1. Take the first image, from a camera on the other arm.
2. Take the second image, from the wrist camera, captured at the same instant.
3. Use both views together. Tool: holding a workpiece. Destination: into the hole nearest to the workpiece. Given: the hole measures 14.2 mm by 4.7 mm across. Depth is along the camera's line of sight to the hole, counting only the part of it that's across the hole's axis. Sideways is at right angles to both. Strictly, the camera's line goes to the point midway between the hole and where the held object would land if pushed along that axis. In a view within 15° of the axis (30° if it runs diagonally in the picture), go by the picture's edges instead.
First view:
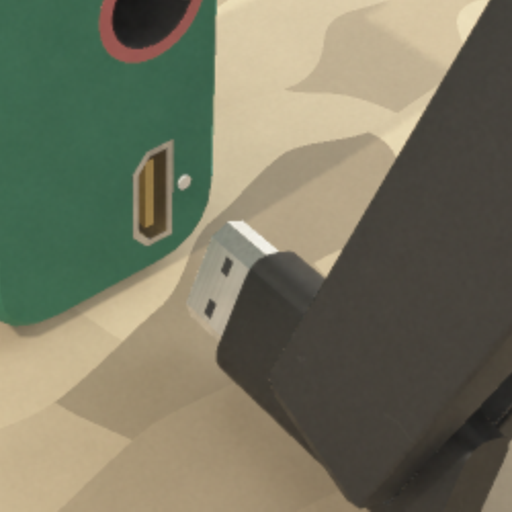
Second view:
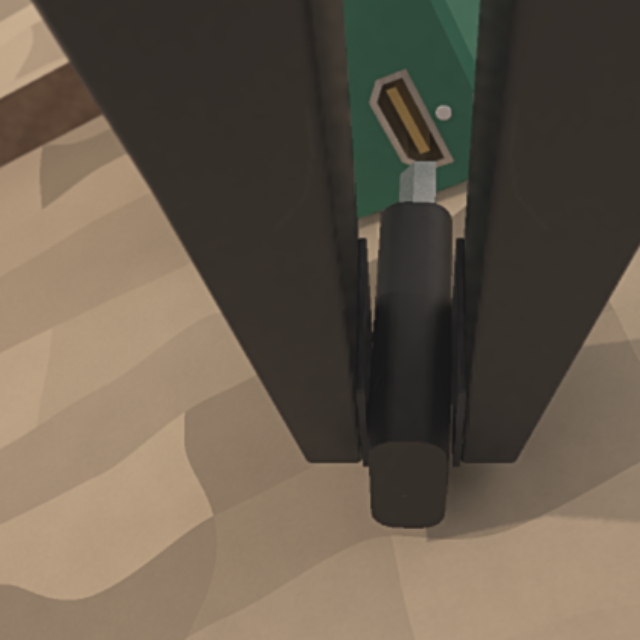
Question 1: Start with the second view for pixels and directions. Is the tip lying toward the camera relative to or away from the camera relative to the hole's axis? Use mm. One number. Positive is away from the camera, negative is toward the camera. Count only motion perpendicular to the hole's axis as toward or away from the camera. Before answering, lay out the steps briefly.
The second view: tip at (418, 203), hole at (408, 124)
The first view: tip at (210, 267), hole at (152, 196)
Let g be the gap along the axis, d the offset away from the second view's camera, and s the offset to the right in the second view
s ≈ 1.5 mm
In the second view it looks 9.9 mm out along the axis: 0.59 g + 0.8 d - 0.01 s = 9.9
In the first view it looks 2.1 mm across the axis (down is positive): 0.87 d - 0.49 s = 2.1
Solving: g = 12.4 mm, d = 3.3 mm
=> 3.3
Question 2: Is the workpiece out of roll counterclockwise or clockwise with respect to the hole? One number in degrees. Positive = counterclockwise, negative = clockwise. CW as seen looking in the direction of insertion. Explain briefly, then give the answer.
Across its tip, its midline runs from (400, 203) to (435, 203)
Matched to the hole, that would run from (402, 208) to (433, 198)
So it's rolled about 24° clockwise
=> -24
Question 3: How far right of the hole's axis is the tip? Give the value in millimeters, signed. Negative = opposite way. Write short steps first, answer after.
Tip at (418, 203), hole at (408, 124)
Gap along the axis ≈ 12.3 mm
Pushed straight in, it lands at (418, 144)
Its miss has a component of 10.9 px right
Scale that way ≈ 7.36 px/mm
Offset = 10.9 / 7.36 = 1.5 mm
=> 1.5
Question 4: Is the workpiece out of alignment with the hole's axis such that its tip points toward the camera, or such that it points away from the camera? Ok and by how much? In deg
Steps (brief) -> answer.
Tip at (418, 203)
30 mm back along its center line: (411, 376)
If it were straight, that would be at (415, 375)
The difference has a component of 1.3 px away from the camera
At about 5.83 px/mm, that's 1.3 / 5.83 = 0.2 mm
Its back end leans asin(0.2 / 30) = 0° that way
=> 0°
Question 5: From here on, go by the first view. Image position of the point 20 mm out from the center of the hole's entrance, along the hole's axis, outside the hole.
(250, 279)
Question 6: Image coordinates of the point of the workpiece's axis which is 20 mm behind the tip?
(312, 359)
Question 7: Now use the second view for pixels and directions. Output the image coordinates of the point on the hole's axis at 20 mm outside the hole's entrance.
(406, 223)
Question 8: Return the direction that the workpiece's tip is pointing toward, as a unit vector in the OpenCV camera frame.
[0.03, -0.78, 0.63]
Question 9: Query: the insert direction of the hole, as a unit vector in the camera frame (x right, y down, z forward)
[0.01, -0.77, 0.63]
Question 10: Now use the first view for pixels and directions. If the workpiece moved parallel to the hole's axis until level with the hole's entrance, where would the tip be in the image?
(152, 217)
